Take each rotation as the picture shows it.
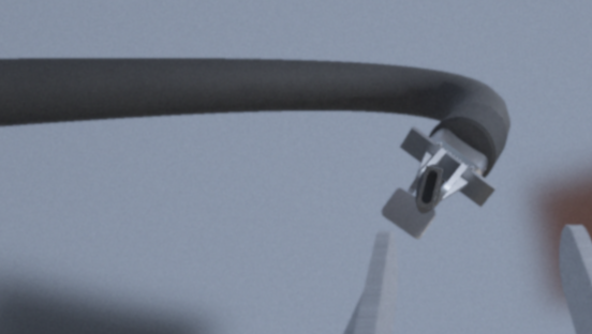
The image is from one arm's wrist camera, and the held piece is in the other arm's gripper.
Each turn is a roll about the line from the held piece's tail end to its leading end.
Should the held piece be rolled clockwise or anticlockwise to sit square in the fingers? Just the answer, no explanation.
clockwise
